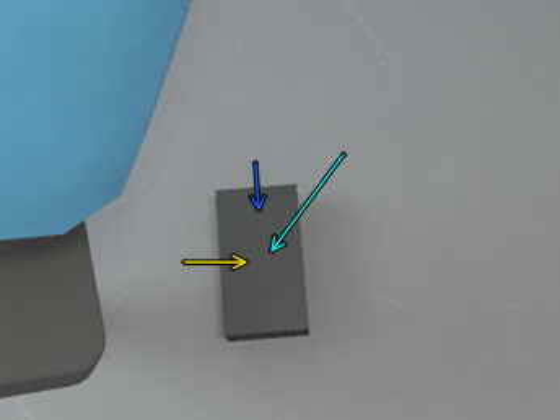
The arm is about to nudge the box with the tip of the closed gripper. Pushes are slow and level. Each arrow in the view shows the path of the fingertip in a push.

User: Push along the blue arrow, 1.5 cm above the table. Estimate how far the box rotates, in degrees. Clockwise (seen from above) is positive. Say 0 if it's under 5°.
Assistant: 0
